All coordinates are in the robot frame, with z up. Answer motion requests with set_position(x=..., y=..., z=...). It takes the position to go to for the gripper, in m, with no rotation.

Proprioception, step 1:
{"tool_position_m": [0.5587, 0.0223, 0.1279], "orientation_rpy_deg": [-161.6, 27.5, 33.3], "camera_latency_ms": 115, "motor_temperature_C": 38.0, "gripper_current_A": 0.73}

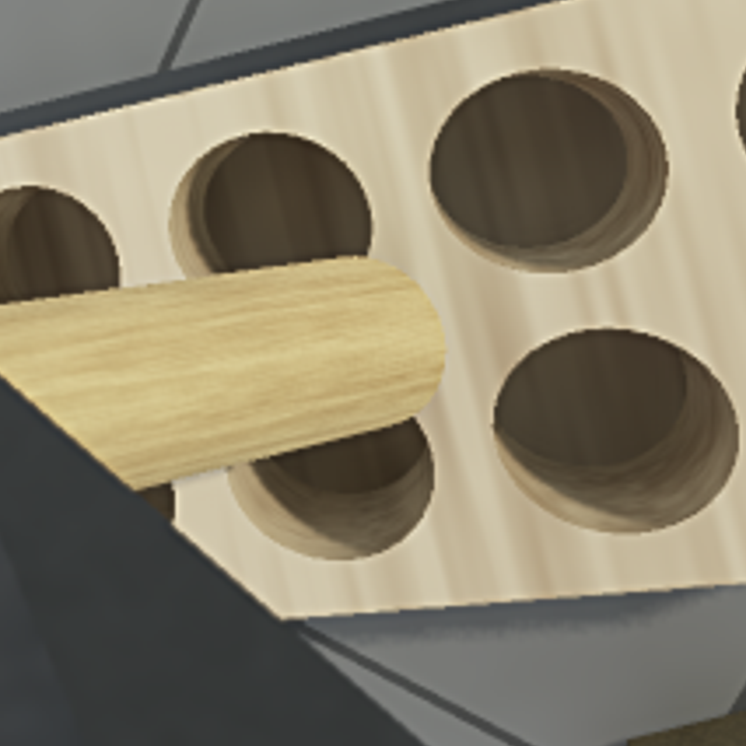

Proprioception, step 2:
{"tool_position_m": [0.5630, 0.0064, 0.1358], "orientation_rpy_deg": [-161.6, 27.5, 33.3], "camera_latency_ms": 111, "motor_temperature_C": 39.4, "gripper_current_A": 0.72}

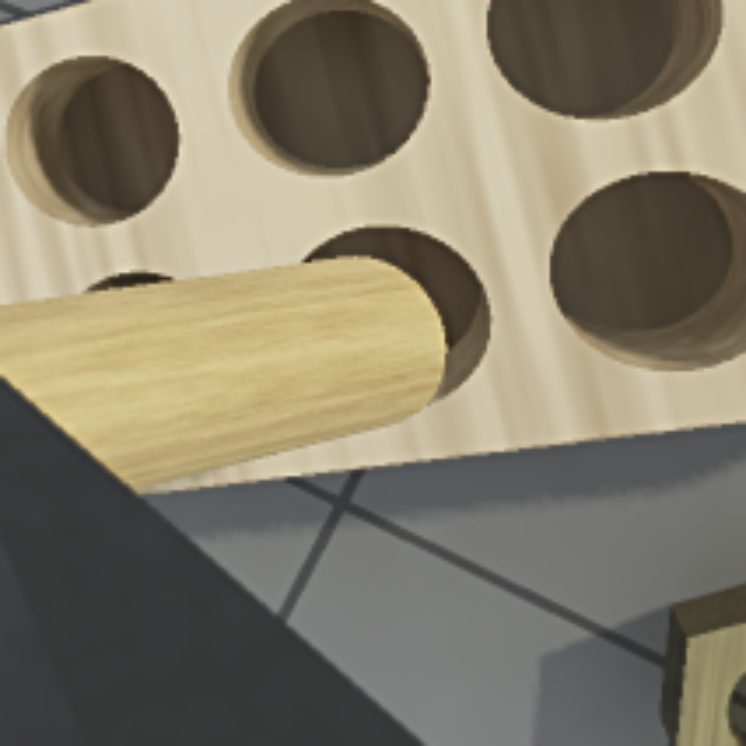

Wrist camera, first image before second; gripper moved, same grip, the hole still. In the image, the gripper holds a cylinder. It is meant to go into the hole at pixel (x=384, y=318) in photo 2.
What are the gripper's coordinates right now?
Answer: [0.5630, 0.0064, 0.1358]
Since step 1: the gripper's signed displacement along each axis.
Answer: [0.0043, -0.0159, 0.0079]
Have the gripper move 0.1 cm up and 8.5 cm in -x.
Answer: set_position(x=0.4780, y=0.0064, z=0.1368)
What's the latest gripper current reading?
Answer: 0.72 A
